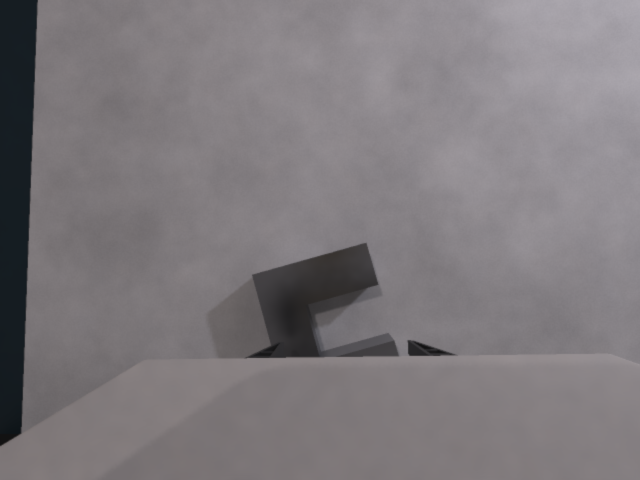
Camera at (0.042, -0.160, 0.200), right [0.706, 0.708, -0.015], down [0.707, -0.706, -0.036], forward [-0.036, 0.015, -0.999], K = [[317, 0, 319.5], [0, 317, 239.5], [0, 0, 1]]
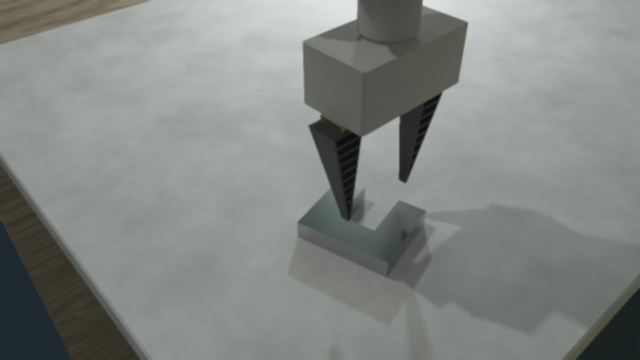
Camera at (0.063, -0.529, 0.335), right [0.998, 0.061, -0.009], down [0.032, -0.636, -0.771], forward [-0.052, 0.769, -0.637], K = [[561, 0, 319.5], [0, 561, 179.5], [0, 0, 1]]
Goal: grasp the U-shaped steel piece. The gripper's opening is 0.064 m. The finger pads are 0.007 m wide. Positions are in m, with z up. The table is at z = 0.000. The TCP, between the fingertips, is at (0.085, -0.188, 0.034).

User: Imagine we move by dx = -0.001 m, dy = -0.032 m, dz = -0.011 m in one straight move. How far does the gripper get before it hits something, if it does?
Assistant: All the way
